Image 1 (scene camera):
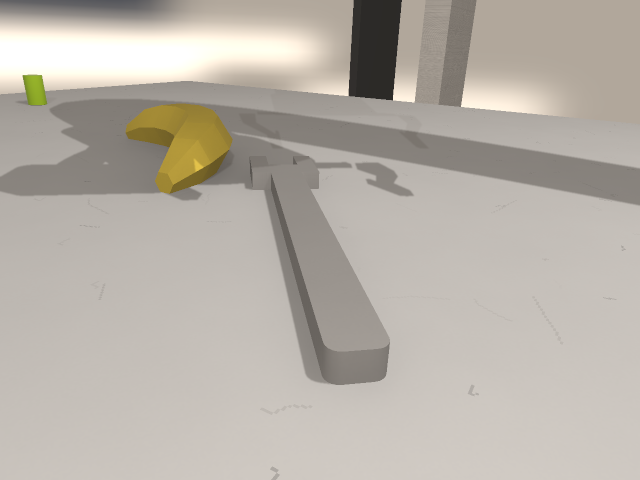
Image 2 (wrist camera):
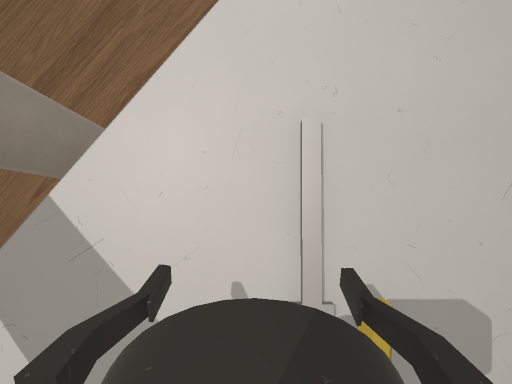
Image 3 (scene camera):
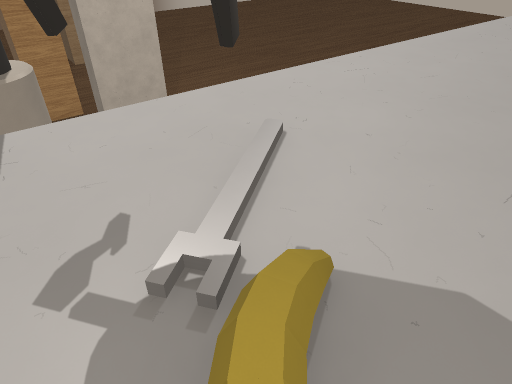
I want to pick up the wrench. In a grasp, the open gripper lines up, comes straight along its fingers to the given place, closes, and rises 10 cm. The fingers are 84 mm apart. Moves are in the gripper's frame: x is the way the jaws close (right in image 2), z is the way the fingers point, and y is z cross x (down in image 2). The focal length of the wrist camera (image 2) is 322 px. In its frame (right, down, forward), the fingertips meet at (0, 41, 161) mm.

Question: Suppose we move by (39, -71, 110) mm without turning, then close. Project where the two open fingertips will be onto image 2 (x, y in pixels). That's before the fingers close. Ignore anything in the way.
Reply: (254, 116) and (365, 118)

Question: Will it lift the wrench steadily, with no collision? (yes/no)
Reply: no

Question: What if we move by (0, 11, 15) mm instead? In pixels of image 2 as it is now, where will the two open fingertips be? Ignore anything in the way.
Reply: (179, 277) and (331, 280)

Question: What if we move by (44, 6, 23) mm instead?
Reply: (259, 263) and (406, 265)
